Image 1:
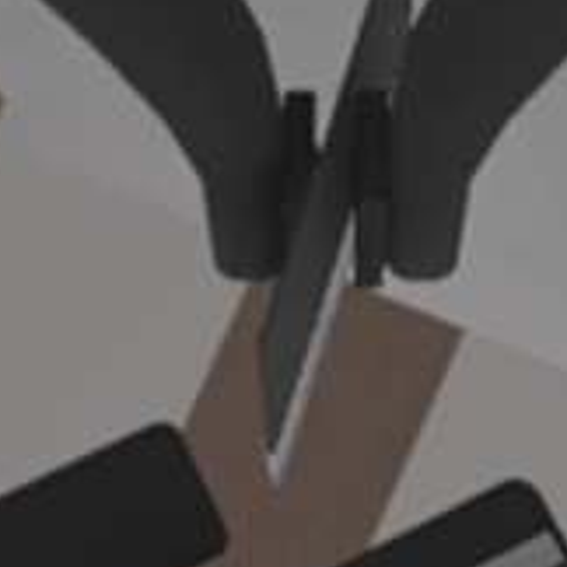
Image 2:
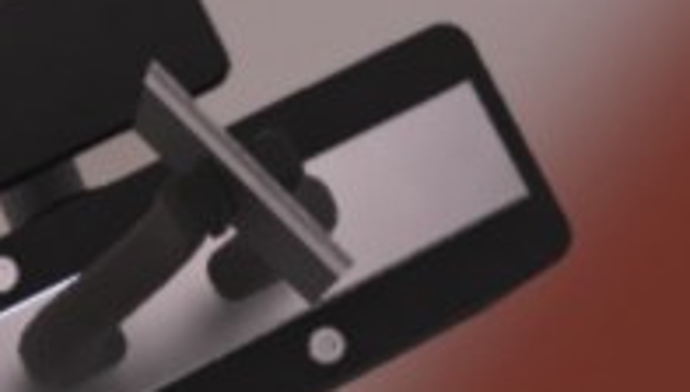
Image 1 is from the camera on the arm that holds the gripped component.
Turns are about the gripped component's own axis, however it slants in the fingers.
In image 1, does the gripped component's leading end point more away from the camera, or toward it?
away
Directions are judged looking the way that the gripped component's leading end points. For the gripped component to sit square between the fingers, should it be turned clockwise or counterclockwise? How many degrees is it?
17 degrees counterclockwise
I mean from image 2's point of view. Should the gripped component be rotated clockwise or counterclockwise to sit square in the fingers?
clockwise
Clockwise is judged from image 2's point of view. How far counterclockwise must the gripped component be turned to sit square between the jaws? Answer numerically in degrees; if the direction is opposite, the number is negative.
-17
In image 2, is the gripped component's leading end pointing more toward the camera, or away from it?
toward
